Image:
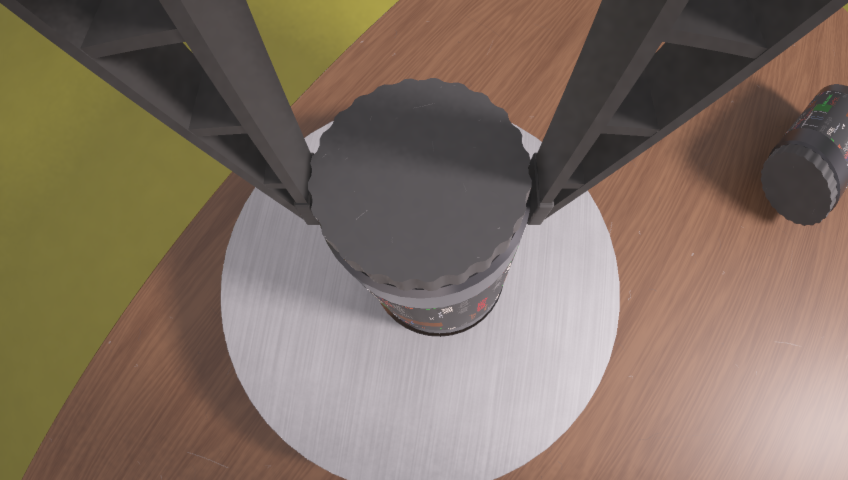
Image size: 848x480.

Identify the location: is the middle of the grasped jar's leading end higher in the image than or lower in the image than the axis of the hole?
lower

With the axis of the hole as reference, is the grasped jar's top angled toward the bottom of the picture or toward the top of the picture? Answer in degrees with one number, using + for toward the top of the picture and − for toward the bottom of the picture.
-0.3

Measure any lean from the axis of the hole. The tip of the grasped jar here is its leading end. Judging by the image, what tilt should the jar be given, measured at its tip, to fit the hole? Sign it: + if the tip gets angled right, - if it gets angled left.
-4.8°

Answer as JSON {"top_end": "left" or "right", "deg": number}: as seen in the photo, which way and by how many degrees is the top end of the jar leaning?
{"top_end": "left", "deg": 4.8}

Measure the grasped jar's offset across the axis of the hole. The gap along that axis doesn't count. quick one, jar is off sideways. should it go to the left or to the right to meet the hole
to the left
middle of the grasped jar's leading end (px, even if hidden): (440, 270)
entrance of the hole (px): (438, 270)
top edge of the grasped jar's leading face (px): (439, 214)
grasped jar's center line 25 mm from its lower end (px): (437, 257)
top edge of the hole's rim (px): (437, 207)
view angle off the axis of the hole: 13.4 degrees
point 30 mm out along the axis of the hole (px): (440, 254)

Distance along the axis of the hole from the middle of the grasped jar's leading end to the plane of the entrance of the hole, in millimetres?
Can't tell exactly from nearly end-on: roughly 1 to 26 mm. A side view would help.
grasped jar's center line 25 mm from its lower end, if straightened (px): (442, 257)
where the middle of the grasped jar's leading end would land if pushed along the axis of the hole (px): (440, 271)
